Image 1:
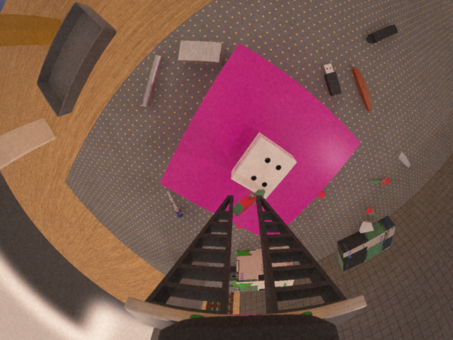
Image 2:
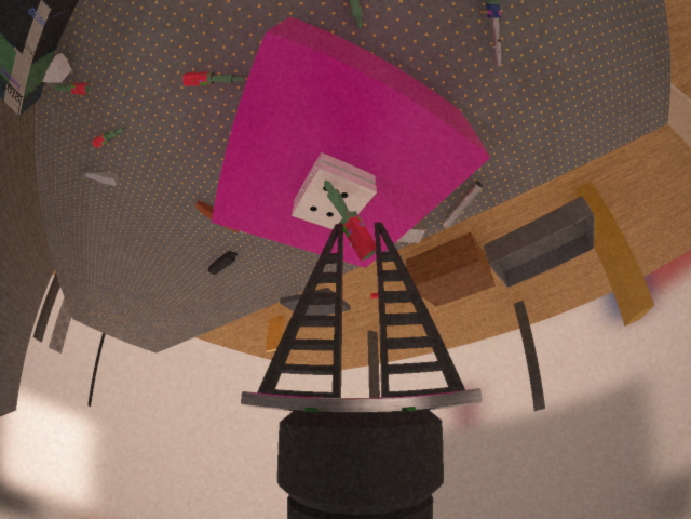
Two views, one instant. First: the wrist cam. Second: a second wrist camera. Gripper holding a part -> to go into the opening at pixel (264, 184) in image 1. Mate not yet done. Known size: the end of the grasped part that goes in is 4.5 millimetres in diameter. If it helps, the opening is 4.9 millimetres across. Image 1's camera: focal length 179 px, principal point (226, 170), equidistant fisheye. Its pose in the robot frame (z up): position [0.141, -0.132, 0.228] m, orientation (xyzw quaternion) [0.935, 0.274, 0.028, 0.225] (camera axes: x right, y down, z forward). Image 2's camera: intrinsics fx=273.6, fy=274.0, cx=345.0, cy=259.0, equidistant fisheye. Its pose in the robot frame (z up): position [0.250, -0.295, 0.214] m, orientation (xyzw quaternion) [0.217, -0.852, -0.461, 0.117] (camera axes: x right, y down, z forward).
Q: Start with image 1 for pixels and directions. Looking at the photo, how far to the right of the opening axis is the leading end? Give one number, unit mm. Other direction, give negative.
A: -1.8
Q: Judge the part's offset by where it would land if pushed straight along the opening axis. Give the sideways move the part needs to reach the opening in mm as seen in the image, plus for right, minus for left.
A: +1.8 mm
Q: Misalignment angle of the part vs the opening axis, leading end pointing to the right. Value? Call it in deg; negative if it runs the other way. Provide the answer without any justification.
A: 22
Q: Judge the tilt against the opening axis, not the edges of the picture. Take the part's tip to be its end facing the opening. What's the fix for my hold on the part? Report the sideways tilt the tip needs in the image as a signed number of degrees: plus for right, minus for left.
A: -22°
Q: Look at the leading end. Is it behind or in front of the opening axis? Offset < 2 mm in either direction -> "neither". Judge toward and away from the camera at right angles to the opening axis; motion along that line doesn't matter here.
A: Behind
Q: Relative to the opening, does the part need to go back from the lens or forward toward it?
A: Forward toward the lens, 6.3 mm.
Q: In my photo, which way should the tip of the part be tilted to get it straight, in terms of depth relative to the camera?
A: Toward the camera
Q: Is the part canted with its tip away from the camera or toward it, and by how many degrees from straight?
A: Tip away from the camera, 24°
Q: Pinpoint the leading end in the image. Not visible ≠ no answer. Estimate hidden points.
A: (263, 191)
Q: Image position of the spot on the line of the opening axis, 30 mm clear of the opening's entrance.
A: (268, 204)
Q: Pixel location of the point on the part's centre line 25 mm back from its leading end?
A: (253, 198)
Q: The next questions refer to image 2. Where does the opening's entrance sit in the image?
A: (326, 188)
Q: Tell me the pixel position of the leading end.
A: (325, 181)
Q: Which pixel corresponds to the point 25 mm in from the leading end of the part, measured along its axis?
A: (345, 213)
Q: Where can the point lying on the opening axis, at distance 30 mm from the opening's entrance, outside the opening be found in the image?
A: (324, 225)
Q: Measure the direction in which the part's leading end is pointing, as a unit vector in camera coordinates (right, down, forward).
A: [-0.47, -0.84, 0.27]
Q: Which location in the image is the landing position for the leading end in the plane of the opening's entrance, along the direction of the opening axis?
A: (325, 180)
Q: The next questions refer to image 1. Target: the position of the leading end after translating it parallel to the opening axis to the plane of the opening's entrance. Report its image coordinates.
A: (263, 190)
